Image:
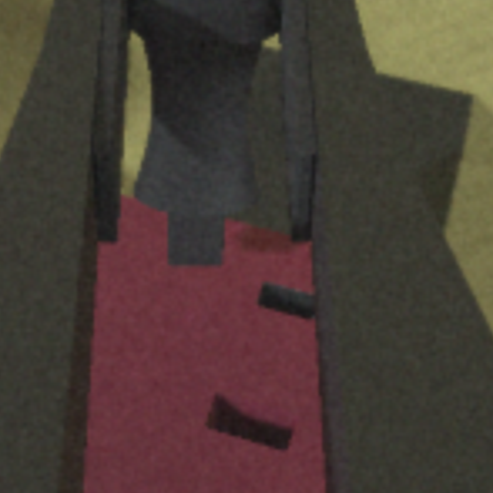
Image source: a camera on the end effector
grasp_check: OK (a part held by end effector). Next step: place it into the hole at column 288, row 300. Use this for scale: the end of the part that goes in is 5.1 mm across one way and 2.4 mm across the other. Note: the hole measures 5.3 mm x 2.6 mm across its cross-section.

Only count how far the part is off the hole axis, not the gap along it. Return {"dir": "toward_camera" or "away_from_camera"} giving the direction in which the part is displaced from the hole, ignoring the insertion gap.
{"dir": "away_from_camera"}
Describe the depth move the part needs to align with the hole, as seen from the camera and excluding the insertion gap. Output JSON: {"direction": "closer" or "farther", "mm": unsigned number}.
{"direction": "closer", "mm": 1.3}
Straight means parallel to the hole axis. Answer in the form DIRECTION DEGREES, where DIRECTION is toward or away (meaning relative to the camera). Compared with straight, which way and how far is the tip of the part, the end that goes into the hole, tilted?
toward 11
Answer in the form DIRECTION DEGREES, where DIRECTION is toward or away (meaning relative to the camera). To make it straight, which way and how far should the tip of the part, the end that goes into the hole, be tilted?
away 11
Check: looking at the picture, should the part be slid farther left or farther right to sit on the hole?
Farther right
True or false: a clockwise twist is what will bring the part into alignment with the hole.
True
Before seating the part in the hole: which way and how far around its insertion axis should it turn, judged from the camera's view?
clockwise 18°
